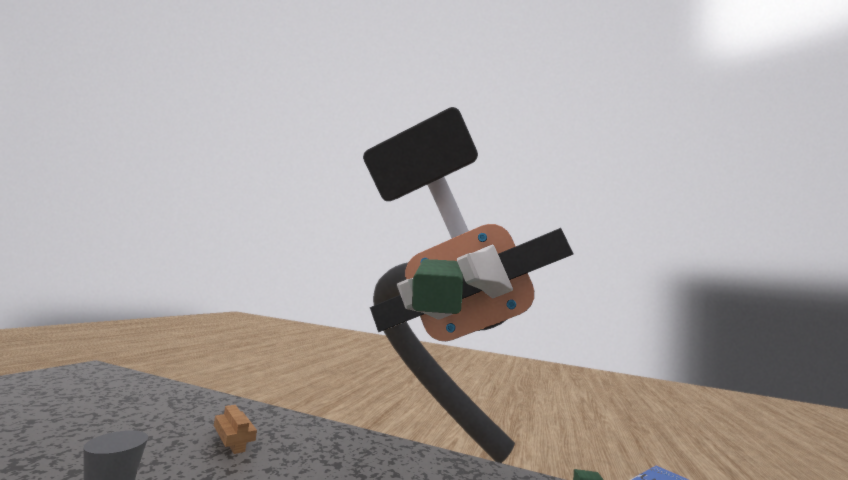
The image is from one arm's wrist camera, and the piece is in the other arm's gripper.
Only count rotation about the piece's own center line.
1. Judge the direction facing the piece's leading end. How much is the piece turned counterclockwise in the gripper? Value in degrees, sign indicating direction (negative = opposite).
-27
